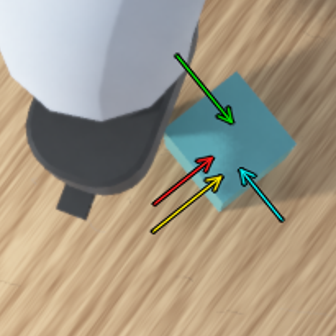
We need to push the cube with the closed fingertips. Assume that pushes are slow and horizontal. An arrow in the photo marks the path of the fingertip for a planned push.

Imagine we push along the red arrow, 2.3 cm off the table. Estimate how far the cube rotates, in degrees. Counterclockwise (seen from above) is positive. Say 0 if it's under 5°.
0
